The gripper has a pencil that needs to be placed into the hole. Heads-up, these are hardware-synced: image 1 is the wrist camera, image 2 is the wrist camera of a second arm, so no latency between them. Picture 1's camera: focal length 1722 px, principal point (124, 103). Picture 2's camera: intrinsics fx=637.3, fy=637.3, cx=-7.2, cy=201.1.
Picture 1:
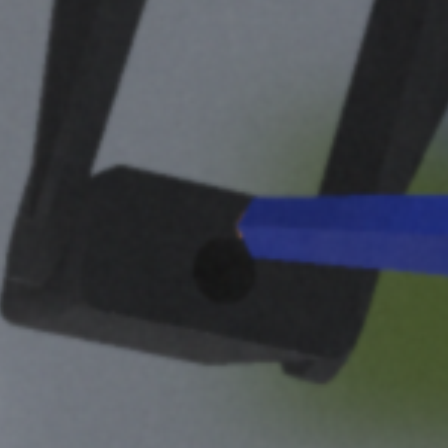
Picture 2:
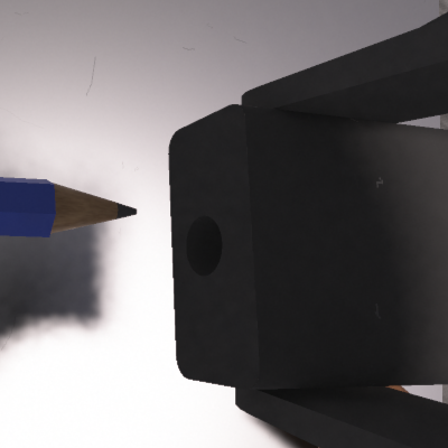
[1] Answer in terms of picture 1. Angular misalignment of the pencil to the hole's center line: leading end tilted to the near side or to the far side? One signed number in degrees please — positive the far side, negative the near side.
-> 3
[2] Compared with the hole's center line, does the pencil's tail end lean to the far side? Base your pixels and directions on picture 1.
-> no
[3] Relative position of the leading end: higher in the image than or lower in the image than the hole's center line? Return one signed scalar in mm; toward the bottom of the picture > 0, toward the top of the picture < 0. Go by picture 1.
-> -5
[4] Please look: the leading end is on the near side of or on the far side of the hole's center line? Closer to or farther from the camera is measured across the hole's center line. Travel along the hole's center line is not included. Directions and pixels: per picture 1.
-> near side
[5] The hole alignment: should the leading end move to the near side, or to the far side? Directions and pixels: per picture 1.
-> far side
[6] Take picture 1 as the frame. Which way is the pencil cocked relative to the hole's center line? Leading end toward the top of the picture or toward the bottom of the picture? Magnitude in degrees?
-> 6° up
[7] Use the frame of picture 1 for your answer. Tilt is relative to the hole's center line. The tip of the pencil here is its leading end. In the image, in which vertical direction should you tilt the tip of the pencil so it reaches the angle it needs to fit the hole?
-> Down
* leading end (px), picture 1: (236, 225)
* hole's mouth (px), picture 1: (224, 270)
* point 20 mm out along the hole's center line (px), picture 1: (279, 258)
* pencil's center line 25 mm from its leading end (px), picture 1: (307, 229)
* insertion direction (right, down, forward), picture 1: [-0.28, 0.16, 0.95]
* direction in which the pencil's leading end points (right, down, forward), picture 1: [-0.25, 0.05, 0.97]
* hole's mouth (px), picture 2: (203, 245)
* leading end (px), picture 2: (136, 211)
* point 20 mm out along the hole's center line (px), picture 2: (77, 239)
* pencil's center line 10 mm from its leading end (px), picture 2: (65, 208)
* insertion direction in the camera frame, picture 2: [0.96, 0.06, 0.28]
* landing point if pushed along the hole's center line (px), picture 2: (218, 216)
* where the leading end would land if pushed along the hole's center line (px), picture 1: (203, 235)
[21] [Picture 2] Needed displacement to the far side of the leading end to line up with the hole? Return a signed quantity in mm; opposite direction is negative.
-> 3
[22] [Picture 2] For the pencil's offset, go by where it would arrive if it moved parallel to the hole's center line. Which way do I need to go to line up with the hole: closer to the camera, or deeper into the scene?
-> Deeper into the scene.
